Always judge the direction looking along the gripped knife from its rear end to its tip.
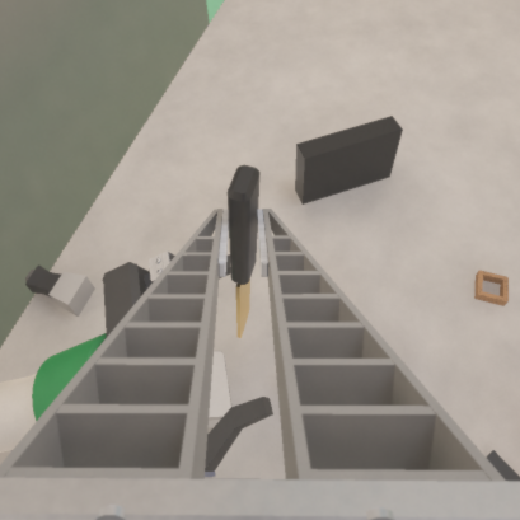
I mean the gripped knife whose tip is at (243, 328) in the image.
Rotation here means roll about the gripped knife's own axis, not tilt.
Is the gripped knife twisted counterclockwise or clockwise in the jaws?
Clockwise
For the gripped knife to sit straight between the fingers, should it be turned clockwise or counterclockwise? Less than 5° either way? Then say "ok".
Counterclockwise
